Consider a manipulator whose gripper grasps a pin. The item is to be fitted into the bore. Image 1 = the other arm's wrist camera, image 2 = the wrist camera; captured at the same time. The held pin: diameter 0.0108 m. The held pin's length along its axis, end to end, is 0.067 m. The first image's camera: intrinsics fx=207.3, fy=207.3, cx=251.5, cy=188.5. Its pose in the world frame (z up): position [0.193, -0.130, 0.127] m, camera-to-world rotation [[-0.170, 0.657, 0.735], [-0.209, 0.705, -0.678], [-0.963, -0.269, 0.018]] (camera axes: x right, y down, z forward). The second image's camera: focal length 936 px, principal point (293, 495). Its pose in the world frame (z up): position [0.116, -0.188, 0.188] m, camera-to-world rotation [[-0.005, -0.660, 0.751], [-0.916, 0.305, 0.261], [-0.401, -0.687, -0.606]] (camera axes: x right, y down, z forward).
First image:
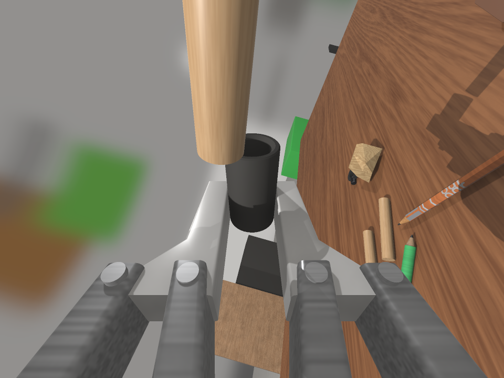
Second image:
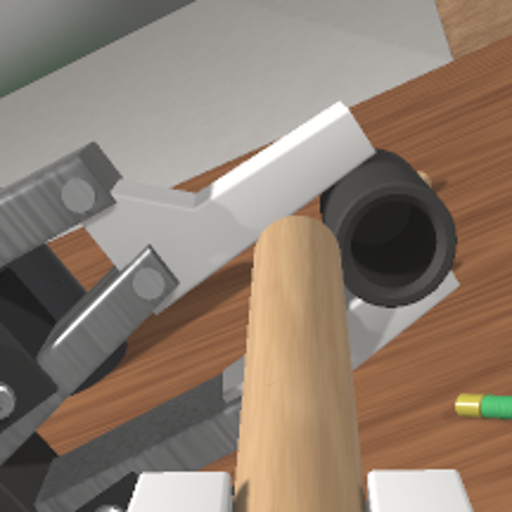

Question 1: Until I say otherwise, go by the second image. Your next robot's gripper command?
Tilt the pin's tail end 9° toward the top of the picture, pivoting on its tip. Move the pin 12.7 mm to the right. Then slide it straight in.
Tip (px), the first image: (220, 149)
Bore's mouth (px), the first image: (251, 144)
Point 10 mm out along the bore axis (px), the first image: (251, 108)
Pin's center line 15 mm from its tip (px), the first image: (221, 81)
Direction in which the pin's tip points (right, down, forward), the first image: [-0.11, 0.69, 0.72]
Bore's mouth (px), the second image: (395, 247)
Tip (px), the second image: (297, 257)
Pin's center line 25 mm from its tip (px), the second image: (298, 354)
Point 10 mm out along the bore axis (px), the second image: (405, 267)
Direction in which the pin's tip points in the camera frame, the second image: [0.00, -0.60, 0.80]
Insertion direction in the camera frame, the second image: [-0.03, -0.47, 0.88]
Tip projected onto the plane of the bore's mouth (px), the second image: (296, 249)
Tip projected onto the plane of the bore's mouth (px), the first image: (222, 164)
